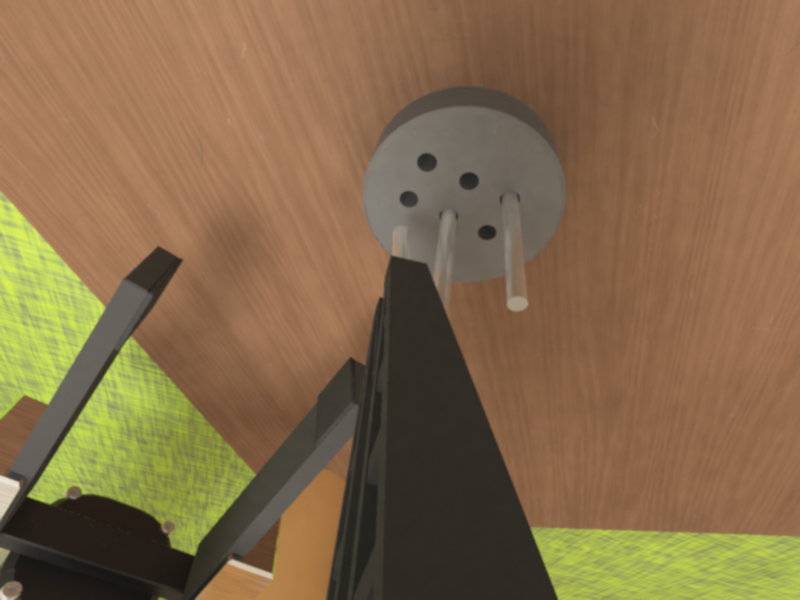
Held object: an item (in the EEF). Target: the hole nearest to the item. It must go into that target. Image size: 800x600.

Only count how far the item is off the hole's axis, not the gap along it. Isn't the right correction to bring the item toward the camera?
Yes

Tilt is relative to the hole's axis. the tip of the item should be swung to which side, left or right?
right

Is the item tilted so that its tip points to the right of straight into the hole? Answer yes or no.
no

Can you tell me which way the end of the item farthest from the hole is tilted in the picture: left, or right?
Right

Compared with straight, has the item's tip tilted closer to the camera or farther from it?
Farther from the camera.

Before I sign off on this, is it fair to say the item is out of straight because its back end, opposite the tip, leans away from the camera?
No
